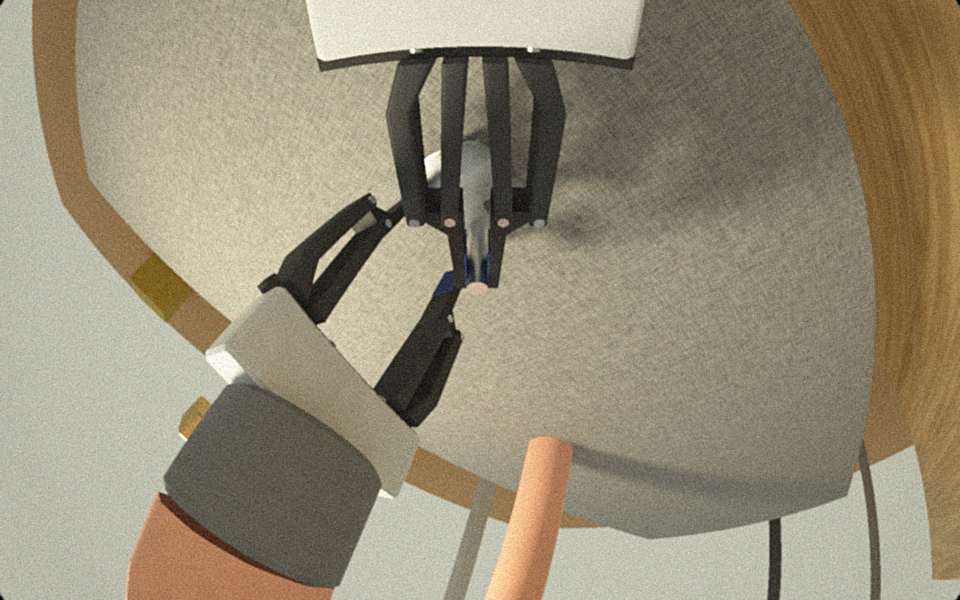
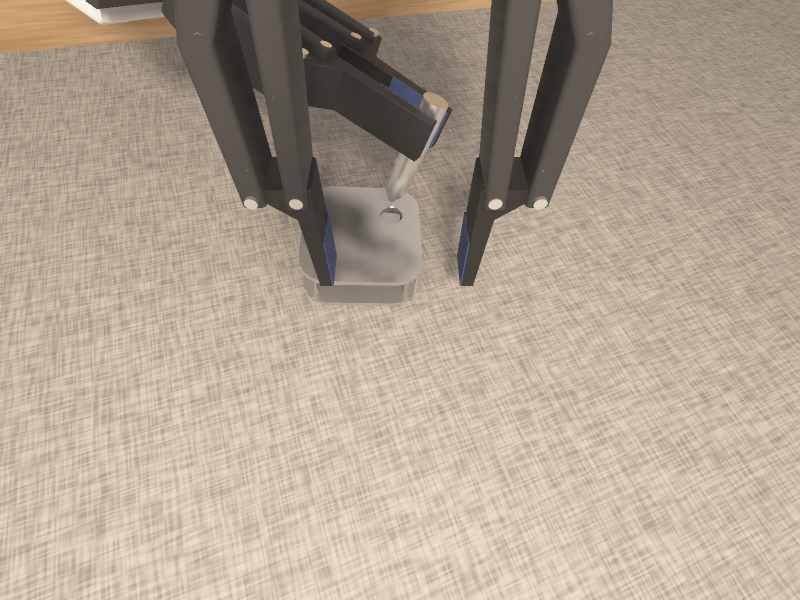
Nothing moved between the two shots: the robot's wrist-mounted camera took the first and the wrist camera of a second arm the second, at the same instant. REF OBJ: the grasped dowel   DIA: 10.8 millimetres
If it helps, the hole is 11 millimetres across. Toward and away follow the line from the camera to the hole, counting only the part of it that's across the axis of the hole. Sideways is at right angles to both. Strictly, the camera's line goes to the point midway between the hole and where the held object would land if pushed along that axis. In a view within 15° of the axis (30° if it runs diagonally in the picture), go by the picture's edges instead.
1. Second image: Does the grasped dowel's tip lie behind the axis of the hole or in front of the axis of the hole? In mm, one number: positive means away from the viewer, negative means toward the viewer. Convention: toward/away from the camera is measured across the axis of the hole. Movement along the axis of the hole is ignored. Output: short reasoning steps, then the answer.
The second image: tip at [391, 199], hole at [391, 214]
The first image: tip at [477, 220], hole at [491, 207]
Let g be the gap along the axis, d the offset away from the second image's camera, and s the offset to the right in the second image
s ≈ -1.0 mm
In the second image it looks 7.0 mm out along the axis: 0.68 g + 0.74 d = 7.0
In the first image it looks 10.6 mm out along the axis: 0.54 g - 0.6 d + 0.59 s = 10.6
Solving: g = 15.5 mm, d = -4.7 mm
So: -4.7
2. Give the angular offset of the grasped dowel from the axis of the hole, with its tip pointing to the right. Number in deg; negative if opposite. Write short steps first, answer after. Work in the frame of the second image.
Tip at [391, 199]
50 mm back along its center line: [434, 103]
If it were straight, that would be at [400, 105]
The difference has a component of 34.3 px to the right
At about 2.58 px/mm, that's 34.3 / 2.58 = 13.3 mm
Its back end leans asin(13.3 / 50) = 15° that way, so its tip points to the left
So: -15
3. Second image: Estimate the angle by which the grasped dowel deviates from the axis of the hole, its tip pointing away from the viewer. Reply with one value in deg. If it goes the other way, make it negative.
-9
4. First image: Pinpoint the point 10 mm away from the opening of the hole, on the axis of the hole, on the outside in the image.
[487, 214]
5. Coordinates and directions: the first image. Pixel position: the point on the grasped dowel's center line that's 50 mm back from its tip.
[477, 286]
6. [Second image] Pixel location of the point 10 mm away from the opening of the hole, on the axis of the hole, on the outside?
[392, 201]
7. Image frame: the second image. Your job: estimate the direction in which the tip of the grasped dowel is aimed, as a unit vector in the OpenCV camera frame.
[-0.36, 0.59, 0.73]
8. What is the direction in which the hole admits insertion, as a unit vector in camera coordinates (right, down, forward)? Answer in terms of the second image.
[-0.09, 0.51, 0.85]
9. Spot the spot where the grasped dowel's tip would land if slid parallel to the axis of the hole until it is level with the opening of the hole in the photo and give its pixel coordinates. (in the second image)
[388, 221]
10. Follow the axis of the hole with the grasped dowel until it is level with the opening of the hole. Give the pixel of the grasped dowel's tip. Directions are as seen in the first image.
[483, 207]
